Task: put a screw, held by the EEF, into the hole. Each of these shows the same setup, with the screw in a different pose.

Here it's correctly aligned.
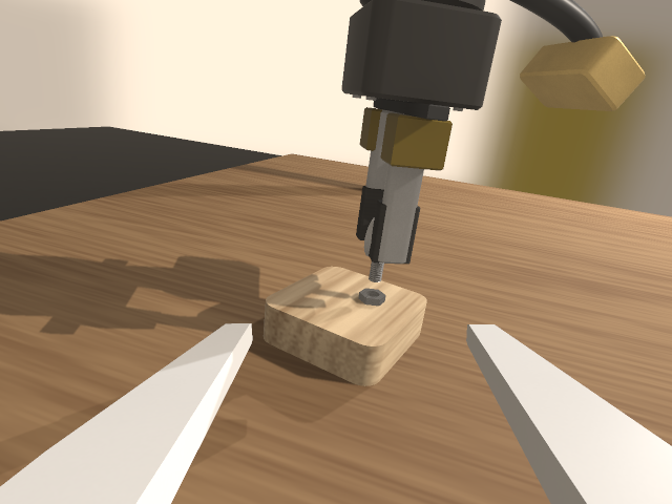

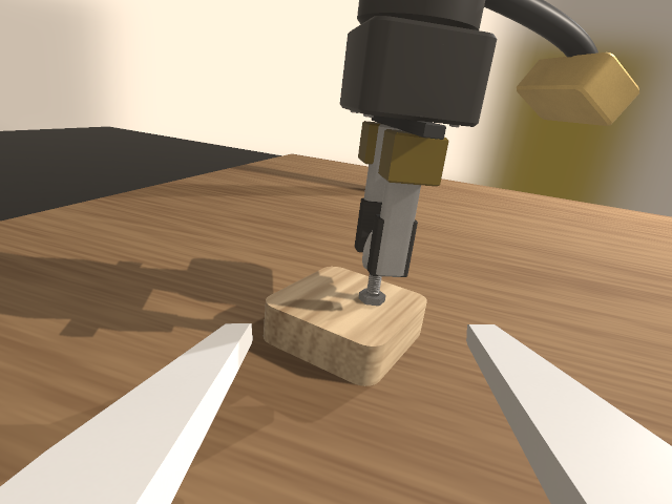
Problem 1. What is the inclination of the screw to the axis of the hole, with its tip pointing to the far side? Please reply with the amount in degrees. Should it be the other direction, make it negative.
0

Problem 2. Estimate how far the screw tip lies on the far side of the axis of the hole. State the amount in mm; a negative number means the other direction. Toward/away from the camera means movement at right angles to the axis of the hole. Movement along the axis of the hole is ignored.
0
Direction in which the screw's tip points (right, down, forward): [-0.12, 0.93, 0.35]
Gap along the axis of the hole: 1 mm

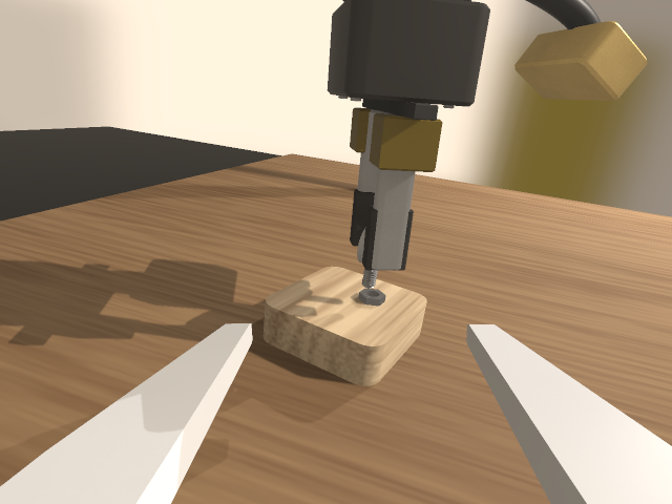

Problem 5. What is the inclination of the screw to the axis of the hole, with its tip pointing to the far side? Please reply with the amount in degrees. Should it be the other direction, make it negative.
+4

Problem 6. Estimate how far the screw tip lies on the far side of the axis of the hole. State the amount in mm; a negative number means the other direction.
-9
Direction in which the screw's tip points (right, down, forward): [-0.13, 0.90, 0.42]
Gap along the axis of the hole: 9 mm
